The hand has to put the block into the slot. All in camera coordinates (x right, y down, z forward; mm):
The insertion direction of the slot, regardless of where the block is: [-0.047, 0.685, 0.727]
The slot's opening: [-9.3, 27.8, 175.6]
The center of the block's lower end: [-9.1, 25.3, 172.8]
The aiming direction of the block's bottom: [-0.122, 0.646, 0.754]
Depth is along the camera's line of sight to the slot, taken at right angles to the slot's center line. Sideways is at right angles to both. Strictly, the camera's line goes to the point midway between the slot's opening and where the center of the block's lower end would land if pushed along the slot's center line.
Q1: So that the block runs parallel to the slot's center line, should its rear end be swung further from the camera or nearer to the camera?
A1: further

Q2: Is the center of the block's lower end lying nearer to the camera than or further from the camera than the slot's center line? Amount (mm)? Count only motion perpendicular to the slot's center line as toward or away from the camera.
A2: 0 mm

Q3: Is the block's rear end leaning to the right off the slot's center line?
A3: yes
